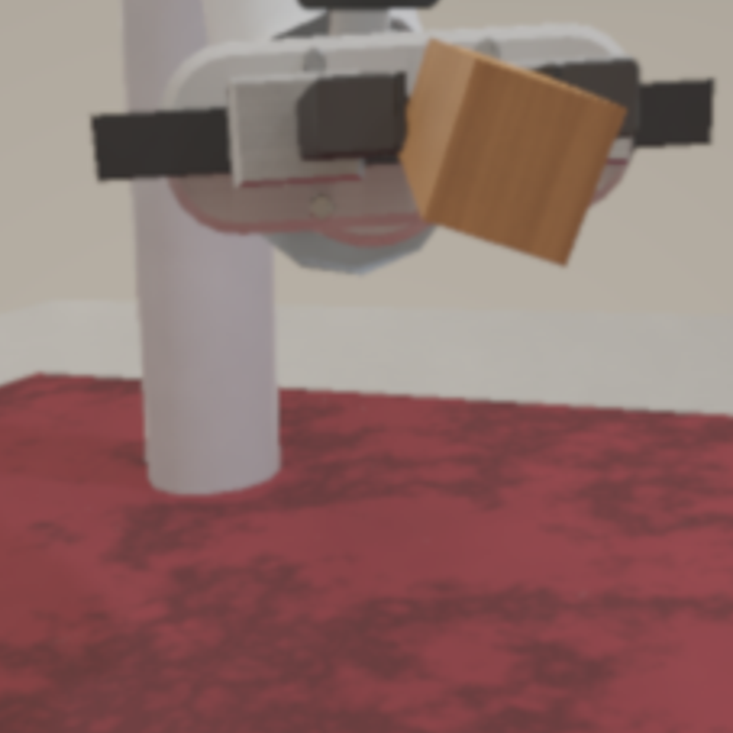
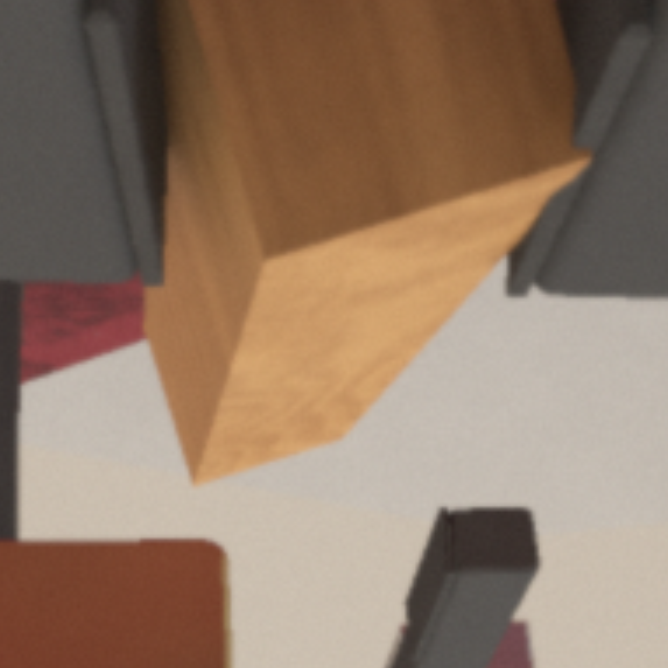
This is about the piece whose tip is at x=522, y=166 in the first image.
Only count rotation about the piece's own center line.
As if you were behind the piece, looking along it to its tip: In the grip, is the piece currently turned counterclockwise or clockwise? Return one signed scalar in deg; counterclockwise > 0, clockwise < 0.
+20
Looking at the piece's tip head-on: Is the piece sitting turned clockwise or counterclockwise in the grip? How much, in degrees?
Clockwise, 20°
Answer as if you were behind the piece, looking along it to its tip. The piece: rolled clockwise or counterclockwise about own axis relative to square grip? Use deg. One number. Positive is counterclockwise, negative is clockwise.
+20
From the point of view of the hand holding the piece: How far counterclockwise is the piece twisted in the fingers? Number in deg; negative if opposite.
+20
